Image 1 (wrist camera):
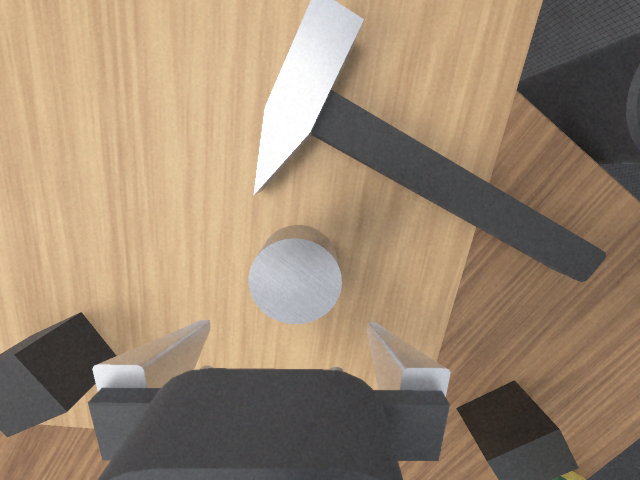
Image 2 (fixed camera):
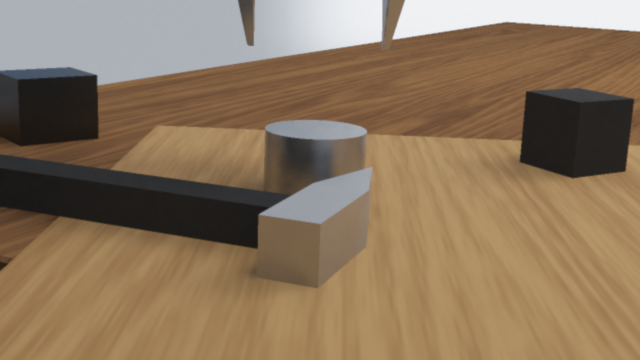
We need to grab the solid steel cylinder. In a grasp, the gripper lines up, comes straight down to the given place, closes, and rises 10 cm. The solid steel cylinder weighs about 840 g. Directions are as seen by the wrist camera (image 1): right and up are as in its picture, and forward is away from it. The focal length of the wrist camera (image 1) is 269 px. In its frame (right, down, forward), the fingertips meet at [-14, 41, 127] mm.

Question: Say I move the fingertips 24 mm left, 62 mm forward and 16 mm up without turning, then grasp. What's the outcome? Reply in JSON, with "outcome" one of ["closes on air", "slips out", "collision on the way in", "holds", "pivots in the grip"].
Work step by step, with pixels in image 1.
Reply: Open fingertips: [212, 274] and [318, 276]
Their height above the table: 22 mm
Way in: a finger hits the solid steel cylinder at [323, 283].
Answer: {"outcome": "collision on the way in"}

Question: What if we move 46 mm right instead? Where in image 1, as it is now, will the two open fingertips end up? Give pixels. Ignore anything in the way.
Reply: [307, 324] and [462, 326]

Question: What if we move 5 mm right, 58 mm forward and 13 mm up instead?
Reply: [251, 279] and [359, 281]

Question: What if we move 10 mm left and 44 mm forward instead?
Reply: [222, 302] and [338, 304]

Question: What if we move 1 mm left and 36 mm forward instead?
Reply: [232, 305] and [355, 308]
